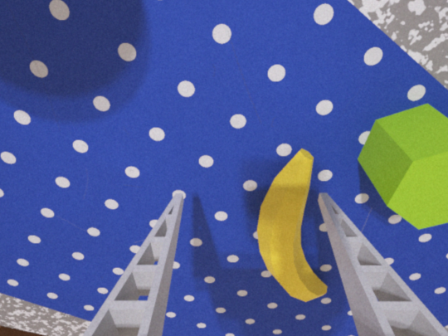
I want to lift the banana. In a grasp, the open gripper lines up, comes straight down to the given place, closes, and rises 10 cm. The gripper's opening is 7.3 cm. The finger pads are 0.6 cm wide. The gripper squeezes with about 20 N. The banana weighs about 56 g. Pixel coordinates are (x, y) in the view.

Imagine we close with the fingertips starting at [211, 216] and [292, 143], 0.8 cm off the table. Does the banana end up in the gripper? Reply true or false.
false
